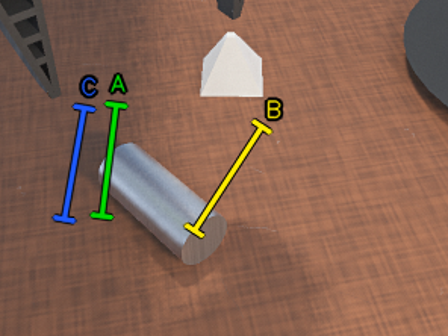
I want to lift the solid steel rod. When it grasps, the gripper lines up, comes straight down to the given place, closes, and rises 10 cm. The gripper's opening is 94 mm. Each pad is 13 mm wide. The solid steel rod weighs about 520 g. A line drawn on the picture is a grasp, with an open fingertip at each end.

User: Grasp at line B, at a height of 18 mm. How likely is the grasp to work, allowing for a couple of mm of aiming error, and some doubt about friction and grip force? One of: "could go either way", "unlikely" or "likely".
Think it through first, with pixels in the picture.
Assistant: Open fingertips: [194, 230] and [261, 126]
Way in: a finger hits the solid steel rod at [201, 219].
Answer: unlikely
